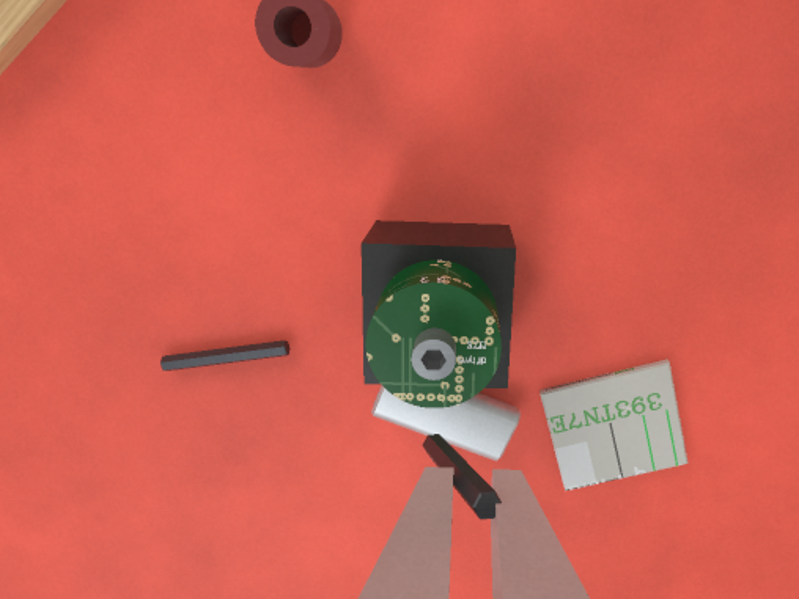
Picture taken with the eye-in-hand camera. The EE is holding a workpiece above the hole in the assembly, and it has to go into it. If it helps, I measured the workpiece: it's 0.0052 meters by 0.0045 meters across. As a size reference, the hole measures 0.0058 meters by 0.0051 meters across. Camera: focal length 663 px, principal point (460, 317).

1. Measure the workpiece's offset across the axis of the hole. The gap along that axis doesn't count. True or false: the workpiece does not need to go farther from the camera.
True
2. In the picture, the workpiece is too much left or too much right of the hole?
Too much right
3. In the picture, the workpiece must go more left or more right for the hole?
More left
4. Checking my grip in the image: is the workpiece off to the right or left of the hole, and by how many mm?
Right, 2 mm
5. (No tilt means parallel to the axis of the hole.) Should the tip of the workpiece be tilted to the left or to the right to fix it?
The tip should be tilted to the right.
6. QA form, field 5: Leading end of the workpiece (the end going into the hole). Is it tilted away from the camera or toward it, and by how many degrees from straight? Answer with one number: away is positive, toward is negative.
17°
